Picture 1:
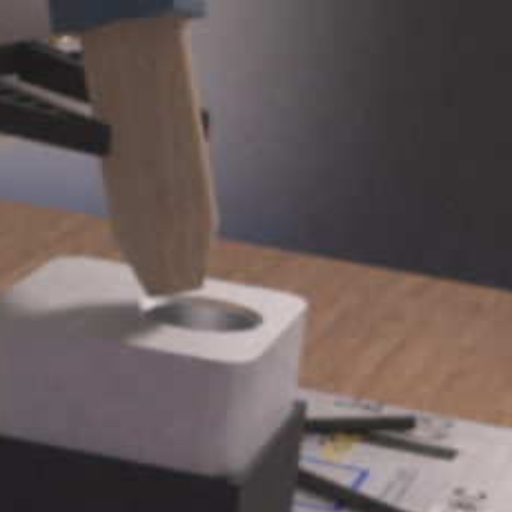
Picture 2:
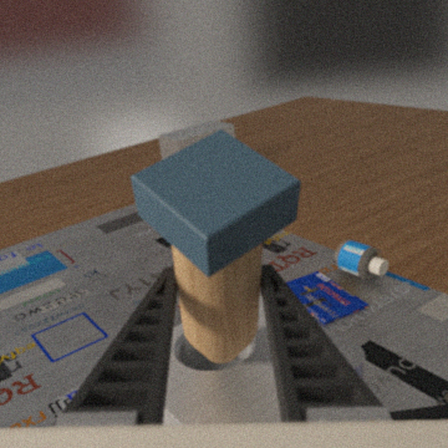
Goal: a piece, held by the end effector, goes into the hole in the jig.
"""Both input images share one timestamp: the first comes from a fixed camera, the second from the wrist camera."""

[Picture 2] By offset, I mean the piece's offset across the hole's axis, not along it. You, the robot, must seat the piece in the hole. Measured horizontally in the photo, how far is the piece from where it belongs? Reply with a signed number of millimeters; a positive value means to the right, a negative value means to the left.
+2.7 mm
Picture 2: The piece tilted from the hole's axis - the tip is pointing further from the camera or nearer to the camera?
Further
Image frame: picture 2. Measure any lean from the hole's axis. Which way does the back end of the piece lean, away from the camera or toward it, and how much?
Toward the camera, 21.1 degrees.
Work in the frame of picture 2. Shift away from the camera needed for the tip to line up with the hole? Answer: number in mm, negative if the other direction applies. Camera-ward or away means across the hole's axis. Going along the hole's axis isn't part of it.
7.6
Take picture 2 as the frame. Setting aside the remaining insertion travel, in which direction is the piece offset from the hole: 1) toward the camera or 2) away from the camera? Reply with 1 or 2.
1
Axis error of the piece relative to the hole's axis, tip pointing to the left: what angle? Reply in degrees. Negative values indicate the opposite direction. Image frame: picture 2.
2.6
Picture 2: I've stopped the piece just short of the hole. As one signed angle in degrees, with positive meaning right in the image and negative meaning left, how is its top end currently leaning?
2.6°
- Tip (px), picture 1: [175, 293]
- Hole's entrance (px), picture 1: [200, 313]
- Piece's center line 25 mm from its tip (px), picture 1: [160, 201]
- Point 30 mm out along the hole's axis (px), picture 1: [213, 203]
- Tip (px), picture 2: [221, 347]
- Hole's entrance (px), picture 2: [214, 344]
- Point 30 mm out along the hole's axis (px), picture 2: [205, 283]
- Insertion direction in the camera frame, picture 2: [0.12, 0.87, 0.48]
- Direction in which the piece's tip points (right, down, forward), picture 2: [0.04, 0.64, 0.77]
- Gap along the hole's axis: 3.6 mm
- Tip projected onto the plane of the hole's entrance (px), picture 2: [222, 354]
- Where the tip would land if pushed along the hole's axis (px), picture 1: [174, 306]
